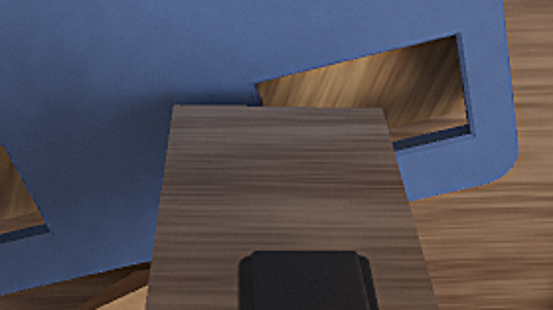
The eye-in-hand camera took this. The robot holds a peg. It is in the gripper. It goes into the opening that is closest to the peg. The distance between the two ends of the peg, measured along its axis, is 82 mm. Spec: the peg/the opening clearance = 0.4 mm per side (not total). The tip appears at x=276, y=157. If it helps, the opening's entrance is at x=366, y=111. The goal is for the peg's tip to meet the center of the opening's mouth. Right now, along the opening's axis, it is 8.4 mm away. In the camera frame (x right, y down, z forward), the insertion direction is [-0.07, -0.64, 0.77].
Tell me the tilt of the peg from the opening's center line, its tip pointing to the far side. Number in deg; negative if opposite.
+8
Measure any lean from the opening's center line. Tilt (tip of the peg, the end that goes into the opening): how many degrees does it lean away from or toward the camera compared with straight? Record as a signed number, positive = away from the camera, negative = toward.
8°
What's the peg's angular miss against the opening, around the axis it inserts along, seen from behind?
16 degrees clockwise
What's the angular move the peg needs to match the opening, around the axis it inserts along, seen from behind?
16 degrees counterclockwise
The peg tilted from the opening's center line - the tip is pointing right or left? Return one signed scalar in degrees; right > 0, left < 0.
0
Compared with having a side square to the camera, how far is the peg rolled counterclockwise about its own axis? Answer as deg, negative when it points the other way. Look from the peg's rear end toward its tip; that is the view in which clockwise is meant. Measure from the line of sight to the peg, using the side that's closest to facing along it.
-5
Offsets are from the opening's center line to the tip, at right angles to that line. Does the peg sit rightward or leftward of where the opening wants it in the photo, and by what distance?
Leftward, 18.2 mm
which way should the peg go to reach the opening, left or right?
right
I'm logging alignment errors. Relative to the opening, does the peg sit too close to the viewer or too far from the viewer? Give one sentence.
It sits too far from the viewer.
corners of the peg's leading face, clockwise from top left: x=180, y=108, x=374, y=111, x=365, y=203, x=183, y=202
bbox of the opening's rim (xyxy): [254, 36, 471, 179]
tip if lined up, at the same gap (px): x=372, y=136
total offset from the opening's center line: 18.3 mm
